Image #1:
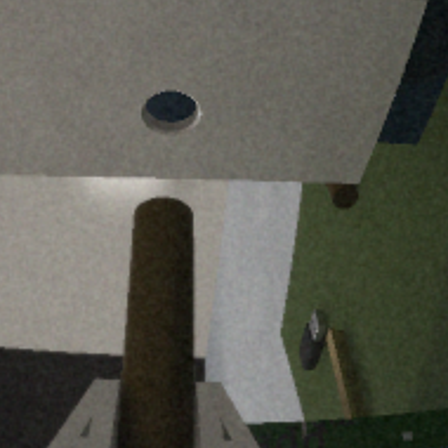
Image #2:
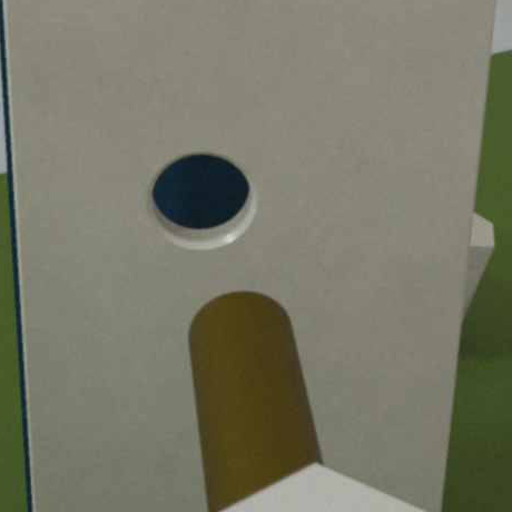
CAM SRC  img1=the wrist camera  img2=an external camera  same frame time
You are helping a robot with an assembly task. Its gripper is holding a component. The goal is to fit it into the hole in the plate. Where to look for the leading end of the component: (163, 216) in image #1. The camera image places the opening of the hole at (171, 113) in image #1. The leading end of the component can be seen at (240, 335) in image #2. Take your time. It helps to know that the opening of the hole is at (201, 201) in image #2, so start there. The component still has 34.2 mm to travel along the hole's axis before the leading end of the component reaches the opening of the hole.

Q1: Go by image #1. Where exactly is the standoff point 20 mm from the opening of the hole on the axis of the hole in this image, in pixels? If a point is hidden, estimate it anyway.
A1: (170, 174)
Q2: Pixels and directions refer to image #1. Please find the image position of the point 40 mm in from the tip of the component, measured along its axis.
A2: (157, 413)
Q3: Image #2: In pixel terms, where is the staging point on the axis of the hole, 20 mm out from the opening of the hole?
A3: (207, 280)
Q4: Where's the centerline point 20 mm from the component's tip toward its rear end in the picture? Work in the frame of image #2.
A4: (259, 444)
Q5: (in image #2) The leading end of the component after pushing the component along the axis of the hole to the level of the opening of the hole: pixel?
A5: (225, 192)
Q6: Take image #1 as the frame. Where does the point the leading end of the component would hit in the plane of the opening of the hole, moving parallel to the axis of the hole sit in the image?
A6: (165, 103)
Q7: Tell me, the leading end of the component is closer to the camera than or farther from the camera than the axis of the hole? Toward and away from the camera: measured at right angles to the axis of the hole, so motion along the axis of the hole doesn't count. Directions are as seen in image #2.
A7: Closer
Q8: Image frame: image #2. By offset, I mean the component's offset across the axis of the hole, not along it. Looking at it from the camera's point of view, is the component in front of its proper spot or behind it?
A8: front
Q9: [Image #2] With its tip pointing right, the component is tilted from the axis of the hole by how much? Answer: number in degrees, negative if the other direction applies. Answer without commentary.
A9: -2
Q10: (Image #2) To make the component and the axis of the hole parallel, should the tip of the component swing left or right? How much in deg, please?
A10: Right, 2 degrees
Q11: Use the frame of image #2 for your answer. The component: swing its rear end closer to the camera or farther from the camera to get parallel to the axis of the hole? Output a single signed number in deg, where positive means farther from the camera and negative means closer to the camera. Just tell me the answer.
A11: 0
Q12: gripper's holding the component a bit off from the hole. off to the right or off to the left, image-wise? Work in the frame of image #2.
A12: to the right
